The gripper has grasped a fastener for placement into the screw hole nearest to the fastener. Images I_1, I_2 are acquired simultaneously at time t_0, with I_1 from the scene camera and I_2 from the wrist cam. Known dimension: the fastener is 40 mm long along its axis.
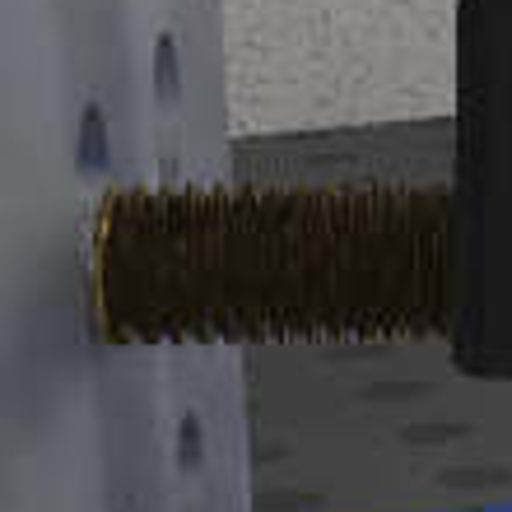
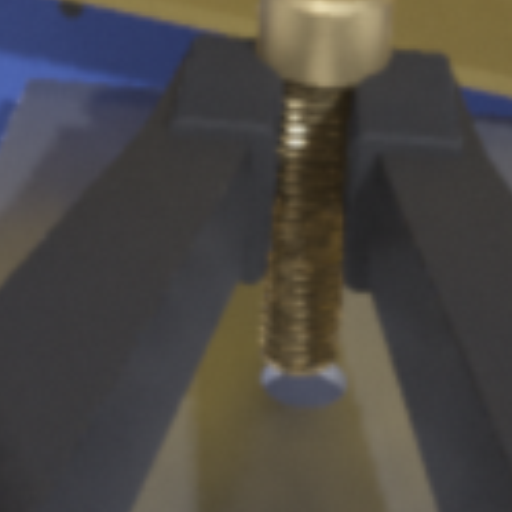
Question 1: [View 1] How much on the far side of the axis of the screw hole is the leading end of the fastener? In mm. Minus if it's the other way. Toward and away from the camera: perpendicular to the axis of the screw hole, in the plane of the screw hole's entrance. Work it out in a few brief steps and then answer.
View 1: tip at [107, 265], screw hole at [94, 189]
View 2: tip at [298, 354], screw hole at [304, 381]
Let g be the gap along the axis, d the offset away from view 1's camera, and s the offset downward in view 1
s ≈ 3.6 mm
In view 1 it looks 0.5 mm out along the axis: 0.98 g + 0.2 d = 0.5
In view 2 it looks -0.8 mm across the axis (right is positive): -0.98 d + 0.19 s = -0.8
Solving: g = 0.2 mm, d = 1.5 mm
So: 1.5

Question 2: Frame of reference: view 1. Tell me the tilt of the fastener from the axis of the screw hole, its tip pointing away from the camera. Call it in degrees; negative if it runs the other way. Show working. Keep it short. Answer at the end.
Tip at [107, 265]
10 mm back along its center line: [316, 262]
If it were straight, that would be at [316, 257]
The difference has a component of 0.1 px away from the camera
At about 3.11 px/mm, that's 0.1 / 3.11 = 0.0 mm
Its tail end leans asin(0.0 / 10) = 0° that way
So: 0

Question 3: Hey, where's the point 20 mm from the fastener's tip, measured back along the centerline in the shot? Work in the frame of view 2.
[312, 173]

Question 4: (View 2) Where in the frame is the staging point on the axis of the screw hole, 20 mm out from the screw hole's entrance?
[319, 199]

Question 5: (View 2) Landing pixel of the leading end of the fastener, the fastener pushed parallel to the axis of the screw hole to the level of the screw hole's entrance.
[298, 356]

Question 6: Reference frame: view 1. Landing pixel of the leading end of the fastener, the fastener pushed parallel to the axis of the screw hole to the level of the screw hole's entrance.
[102, 265]

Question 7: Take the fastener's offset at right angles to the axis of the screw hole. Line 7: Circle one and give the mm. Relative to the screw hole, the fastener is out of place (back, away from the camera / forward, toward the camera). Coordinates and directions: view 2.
Back, away from the camera, 3.8 mm

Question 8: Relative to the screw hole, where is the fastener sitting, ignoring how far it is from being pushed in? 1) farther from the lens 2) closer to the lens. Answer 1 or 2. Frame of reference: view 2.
1
